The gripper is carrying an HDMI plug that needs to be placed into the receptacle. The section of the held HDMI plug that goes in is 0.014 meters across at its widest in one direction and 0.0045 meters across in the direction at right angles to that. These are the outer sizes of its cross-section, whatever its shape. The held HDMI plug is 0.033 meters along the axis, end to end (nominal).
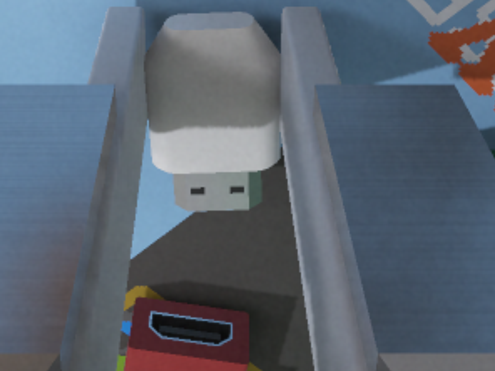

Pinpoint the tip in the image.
[218, 202]
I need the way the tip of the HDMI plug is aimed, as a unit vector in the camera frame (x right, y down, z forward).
[0.04, 0.88, 0.48]
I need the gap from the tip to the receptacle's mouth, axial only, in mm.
30.1
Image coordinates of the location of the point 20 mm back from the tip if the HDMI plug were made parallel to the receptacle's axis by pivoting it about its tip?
[240, 101]
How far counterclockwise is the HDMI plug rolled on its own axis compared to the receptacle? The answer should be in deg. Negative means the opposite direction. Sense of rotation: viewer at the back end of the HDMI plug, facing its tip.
2
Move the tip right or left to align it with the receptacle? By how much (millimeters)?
0.1 mm left
